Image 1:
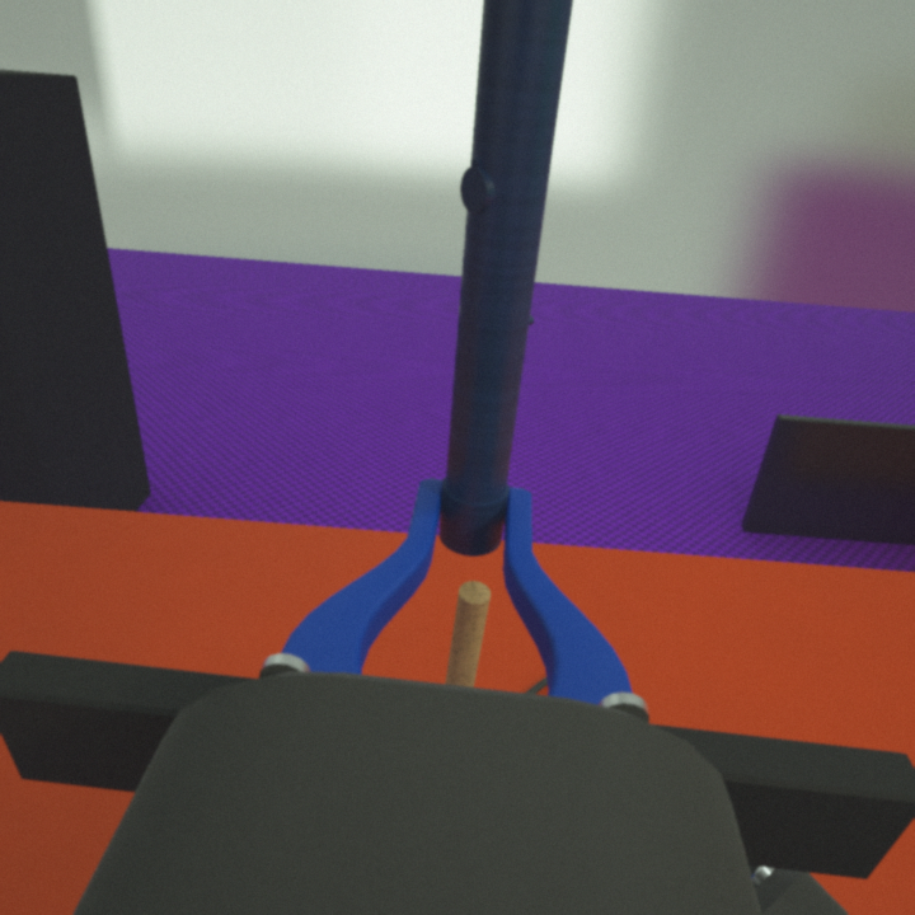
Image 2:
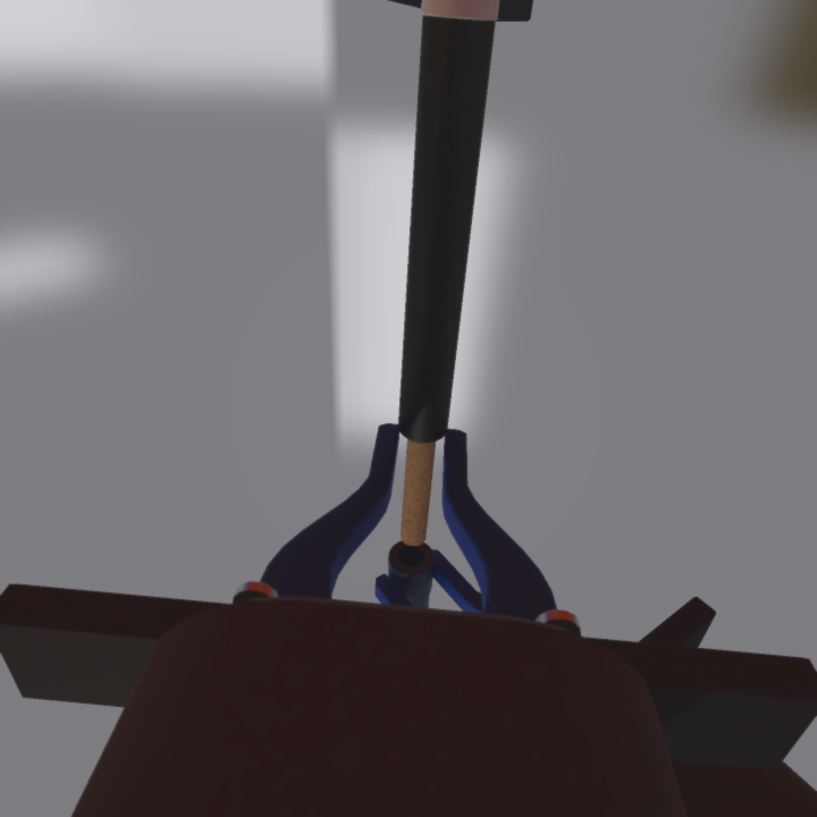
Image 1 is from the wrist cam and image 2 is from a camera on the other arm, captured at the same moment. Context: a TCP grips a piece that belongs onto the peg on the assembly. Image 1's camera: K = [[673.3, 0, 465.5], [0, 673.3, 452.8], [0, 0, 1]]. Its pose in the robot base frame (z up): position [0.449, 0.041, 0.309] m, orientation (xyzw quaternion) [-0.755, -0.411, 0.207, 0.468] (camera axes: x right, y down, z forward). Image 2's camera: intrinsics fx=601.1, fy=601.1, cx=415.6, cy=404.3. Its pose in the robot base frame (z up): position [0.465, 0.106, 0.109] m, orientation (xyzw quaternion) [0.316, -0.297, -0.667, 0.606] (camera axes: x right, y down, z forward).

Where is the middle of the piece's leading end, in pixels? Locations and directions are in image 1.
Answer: (470, 536)
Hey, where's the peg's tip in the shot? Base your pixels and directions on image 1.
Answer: (474, 592)
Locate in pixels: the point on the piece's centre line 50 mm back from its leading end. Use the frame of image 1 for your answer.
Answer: (498, 272)
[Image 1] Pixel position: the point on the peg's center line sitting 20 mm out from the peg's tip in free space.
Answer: (488, 509)
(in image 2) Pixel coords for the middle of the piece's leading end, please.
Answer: (411, 555)
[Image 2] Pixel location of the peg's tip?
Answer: (413, 536)
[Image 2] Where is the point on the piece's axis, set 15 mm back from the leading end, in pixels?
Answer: (409, 592)
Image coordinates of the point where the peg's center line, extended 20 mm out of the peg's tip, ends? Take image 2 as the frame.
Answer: (408, 590)
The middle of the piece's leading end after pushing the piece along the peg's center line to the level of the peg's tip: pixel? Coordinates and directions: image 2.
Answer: (414, 525)
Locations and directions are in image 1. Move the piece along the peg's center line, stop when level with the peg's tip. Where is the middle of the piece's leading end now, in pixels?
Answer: (463, 580)
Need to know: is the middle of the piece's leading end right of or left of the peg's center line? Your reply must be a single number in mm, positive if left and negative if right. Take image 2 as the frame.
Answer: 0.0
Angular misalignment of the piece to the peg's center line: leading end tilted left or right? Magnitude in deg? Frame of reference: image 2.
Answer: Left, 1°
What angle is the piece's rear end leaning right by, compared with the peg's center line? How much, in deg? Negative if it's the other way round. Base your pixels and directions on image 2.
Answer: 1
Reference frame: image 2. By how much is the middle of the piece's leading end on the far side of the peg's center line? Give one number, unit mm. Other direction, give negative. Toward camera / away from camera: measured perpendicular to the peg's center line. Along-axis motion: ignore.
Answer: 3.7
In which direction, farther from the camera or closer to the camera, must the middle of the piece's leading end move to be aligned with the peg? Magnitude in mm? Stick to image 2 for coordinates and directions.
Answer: Closer, 3.7 mm
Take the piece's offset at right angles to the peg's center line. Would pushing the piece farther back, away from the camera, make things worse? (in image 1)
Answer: Yes
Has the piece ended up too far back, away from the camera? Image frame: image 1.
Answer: Yes
